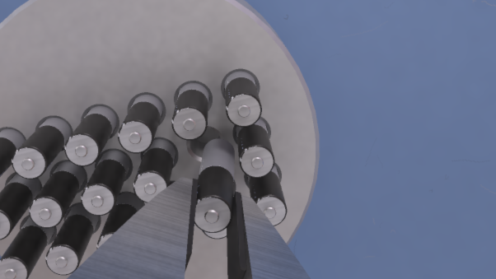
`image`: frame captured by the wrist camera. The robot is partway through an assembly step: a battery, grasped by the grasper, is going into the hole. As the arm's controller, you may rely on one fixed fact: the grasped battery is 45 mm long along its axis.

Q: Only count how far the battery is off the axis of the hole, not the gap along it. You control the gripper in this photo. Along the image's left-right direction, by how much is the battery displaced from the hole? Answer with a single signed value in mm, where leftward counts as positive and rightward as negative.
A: -4.6 mm
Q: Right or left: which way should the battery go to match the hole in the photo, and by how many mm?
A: Left, 4.6 mm
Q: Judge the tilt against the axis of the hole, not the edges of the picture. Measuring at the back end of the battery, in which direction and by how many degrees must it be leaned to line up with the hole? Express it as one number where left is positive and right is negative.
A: -2°
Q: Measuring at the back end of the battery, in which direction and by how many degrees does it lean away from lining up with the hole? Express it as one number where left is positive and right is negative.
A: +2°
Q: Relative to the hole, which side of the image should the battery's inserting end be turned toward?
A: Left
